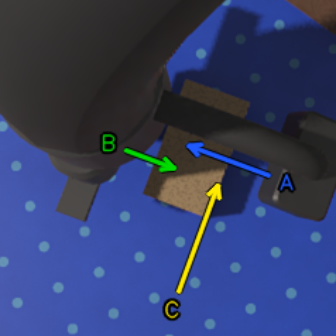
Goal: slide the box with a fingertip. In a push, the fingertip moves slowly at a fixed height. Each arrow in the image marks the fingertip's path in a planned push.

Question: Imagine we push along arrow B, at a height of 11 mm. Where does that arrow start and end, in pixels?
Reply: From [126, 150] to [173, 168]

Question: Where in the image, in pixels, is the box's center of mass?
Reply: [196, 149]

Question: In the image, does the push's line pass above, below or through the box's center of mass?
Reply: Below it

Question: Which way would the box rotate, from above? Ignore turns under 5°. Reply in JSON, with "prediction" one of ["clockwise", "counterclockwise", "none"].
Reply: {"prediction": "counterclockwise"}
